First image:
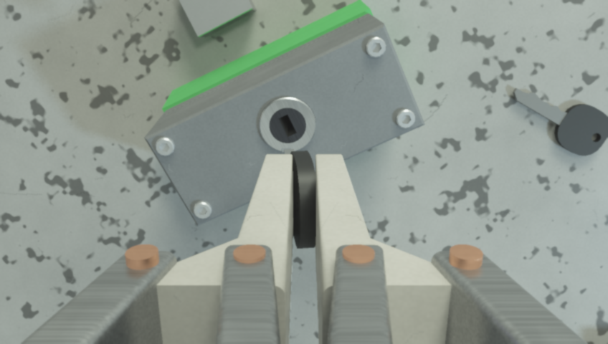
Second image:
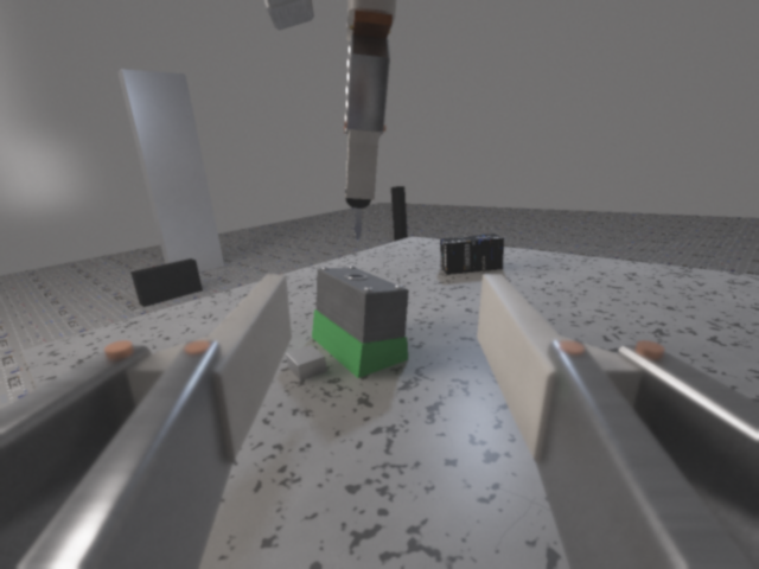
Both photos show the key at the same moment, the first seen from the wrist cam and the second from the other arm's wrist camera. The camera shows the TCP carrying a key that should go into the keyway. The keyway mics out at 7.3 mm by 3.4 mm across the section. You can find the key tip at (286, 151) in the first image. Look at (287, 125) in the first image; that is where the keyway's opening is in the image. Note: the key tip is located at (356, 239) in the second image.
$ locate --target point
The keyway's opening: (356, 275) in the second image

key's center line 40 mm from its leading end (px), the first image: (305, 207)
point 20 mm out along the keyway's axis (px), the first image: (287, 143)
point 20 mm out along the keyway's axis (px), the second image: (357, 251)

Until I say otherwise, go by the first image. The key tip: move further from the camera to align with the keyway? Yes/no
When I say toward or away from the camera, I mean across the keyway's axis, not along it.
yes

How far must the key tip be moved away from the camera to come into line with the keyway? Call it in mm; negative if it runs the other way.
1.0
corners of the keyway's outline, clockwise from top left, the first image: (278, 118), (287, 114), (296, 132), (287, 137)
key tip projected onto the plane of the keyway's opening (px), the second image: (355, 276)

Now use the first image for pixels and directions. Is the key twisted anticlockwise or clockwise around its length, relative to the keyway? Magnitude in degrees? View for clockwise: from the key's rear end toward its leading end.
clockwise, 25°

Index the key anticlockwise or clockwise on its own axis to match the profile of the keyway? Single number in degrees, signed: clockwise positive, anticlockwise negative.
-25
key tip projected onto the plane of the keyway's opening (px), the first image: (286, 122)
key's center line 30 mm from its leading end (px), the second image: (358, 201)
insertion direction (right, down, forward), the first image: [-0.03, -0.36, 0.93]

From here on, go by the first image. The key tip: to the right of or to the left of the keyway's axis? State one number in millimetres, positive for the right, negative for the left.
-0.5

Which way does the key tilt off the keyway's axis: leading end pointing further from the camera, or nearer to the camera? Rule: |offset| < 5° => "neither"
neither
